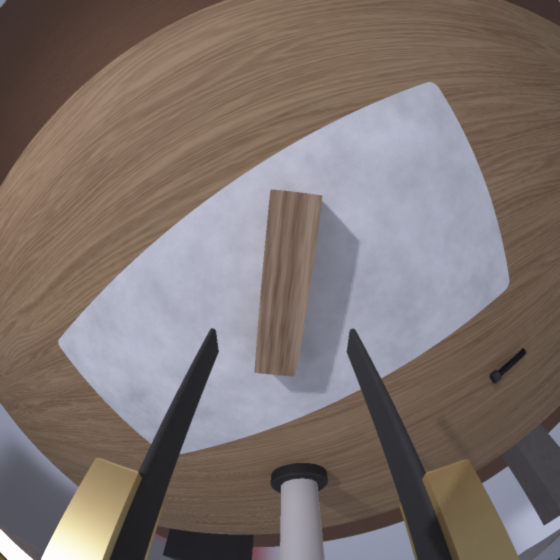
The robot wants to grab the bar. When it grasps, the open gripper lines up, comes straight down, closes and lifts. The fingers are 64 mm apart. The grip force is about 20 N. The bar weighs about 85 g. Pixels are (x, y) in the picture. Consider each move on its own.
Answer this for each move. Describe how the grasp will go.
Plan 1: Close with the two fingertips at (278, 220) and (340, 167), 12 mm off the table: A finger hits the bar on the way in.
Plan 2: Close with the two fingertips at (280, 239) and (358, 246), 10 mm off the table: A finger hits the bar on the way in.
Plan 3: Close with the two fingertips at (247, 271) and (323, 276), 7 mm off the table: It's held firmly, and lifts cleanly.
